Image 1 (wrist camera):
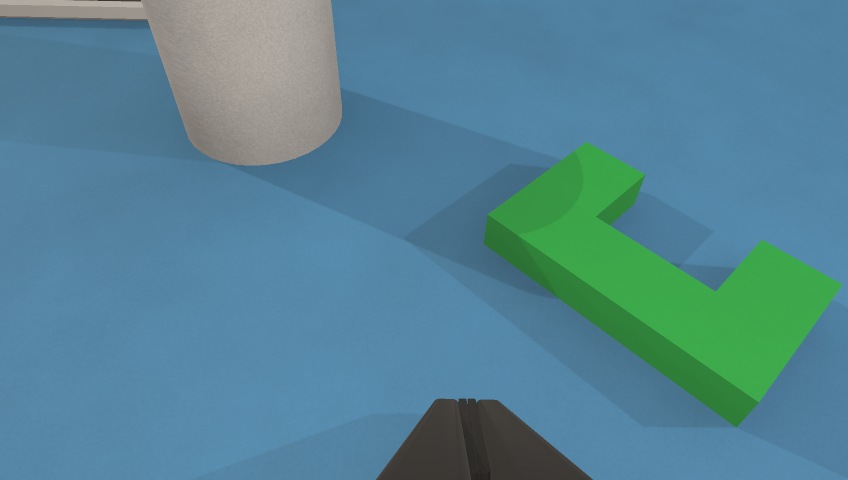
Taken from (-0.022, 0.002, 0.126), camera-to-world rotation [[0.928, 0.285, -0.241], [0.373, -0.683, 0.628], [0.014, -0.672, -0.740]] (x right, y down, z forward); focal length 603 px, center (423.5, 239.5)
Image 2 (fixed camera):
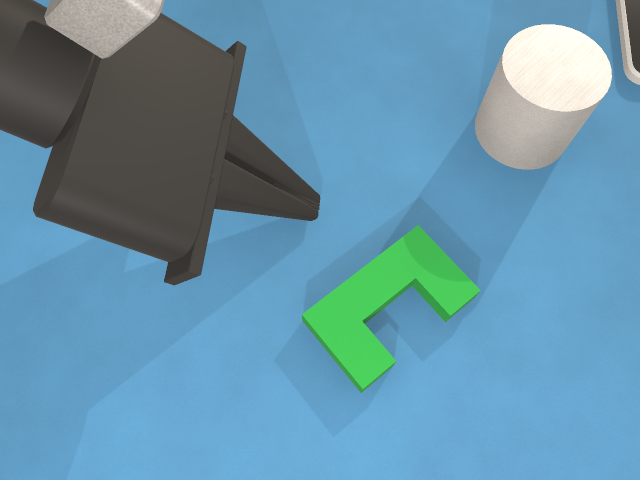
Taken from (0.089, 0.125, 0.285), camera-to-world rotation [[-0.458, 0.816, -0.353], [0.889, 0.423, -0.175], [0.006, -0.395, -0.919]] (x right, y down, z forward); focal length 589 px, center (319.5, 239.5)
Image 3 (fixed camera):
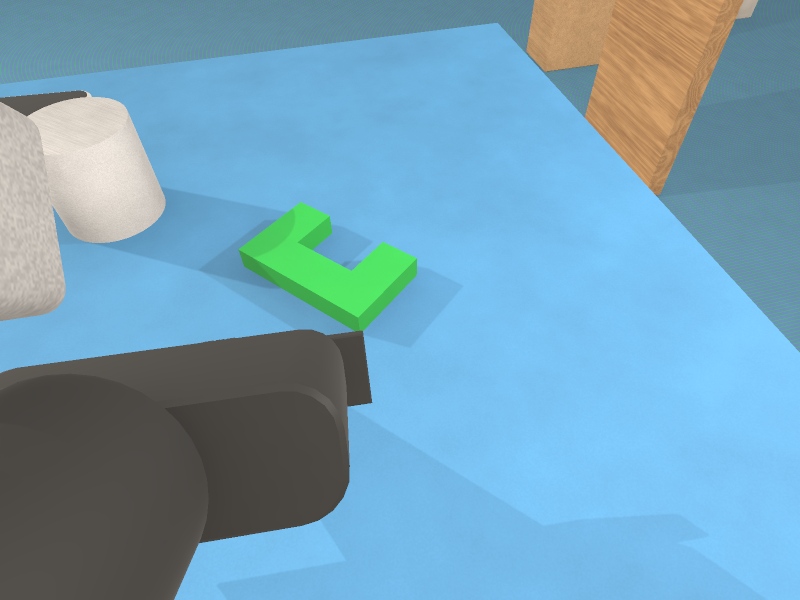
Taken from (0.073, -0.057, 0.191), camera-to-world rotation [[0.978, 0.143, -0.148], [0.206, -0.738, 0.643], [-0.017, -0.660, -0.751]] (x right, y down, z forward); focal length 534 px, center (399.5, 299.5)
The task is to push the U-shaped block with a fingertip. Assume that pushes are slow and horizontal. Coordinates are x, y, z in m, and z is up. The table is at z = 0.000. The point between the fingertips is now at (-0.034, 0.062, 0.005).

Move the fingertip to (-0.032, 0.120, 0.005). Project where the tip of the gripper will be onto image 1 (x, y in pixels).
(544, 233)

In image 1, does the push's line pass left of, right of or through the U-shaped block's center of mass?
Left of it

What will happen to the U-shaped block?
It slides, and turns clockwise by about 20° (seen from above).
